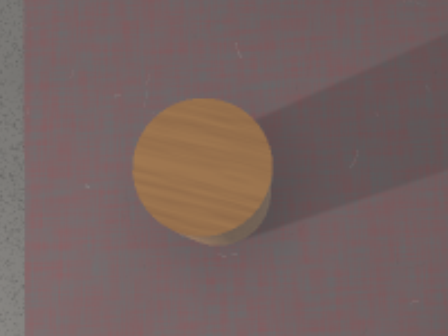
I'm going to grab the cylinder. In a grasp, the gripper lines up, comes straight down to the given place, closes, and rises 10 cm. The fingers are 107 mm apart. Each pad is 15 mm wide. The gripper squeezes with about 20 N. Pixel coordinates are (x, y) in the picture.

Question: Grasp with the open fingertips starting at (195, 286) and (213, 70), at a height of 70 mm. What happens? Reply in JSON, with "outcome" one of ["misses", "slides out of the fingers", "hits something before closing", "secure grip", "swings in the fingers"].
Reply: {"outcome": "secure grip"}
